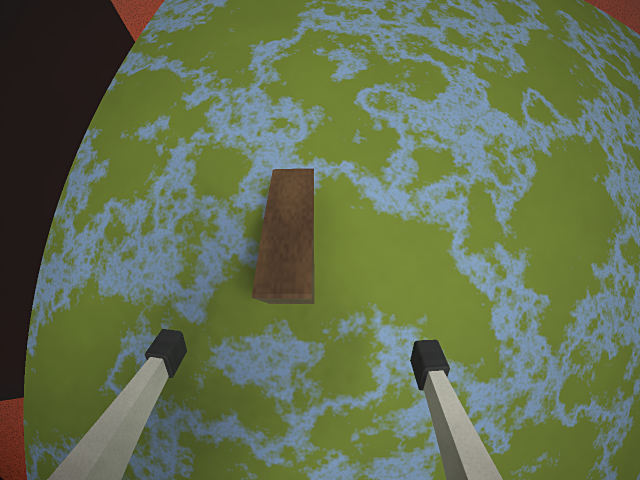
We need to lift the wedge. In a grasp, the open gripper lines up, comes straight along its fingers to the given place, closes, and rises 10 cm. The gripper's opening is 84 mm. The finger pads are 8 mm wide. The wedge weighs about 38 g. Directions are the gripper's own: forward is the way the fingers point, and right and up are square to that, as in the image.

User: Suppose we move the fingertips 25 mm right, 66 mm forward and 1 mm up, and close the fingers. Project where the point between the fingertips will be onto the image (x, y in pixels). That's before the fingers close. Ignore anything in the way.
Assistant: (353, 269)

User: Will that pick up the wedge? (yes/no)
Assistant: no
